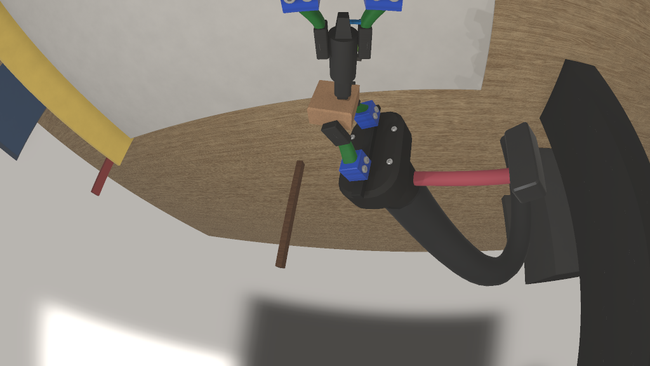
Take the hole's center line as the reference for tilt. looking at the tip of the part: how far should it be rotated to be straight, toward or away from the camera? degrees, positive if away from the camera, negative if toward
-3°

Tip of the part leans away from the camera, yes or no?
Yes

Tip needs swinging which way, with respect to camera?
Toward the camera.

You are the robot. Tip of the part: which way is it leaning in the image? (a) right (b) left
b

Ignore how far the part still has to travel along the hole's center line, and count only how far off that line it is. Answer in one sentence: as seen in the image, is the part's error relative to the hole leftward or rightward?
Its error is leftward.
